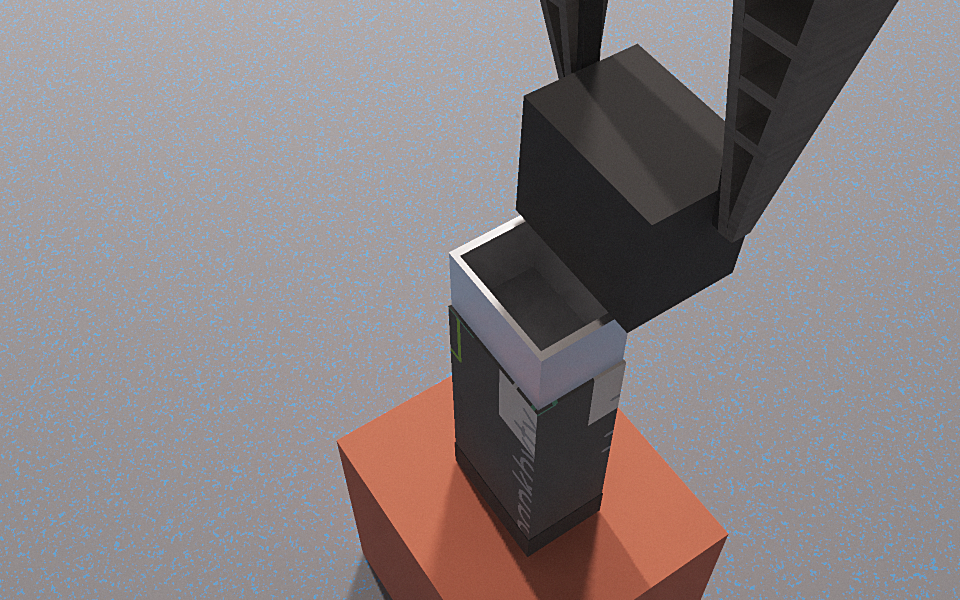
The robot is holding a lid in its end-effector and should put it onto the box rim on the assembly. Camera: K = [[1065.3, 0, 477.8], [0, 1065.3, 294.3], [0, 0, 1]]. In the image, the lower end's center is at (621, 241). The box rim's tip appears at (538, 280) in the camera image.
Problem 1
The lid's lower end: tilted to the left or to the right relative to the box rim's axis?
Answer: left
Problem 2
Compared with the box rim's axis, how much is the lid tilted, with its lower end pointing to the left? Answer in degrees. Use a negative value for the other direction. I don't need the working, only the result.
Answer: 2
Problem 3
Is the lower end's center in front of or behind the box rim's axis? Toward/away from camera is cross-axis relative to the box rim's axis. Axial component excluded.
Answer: behind
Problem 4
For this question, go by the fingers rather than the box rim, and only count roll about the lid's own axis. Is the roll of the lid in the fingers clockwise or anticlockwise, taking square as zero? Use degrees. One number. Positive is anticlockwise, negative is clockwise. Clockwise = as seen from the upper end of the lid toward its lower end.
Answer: 0
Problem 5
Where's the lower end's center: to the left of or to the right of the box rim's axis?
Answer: right
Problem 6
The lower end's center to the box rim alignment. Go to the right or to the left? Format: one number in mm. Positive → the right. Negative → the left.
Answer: -16.2
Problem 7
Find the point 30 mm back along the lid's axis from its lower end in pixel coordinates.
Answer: (642, 139)
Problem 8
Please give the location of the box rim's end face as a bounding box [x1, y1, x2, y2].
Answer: [448, 207, 632, 361]
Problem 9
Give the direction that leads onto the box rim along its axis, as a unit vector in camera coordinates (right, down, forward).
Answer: [0.01, 0.60, 0.80]
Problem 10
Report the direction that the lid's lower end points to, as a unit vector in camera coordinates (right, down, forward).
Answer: [-0.02, 0.60, 0.80]
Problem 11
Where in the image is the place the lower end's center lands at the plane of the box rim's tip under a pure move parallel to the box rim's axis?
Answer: (621, 243)
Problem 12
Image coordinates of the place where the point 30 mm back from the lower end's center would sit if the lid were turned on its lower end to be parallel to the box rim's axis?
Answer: (637, 138)
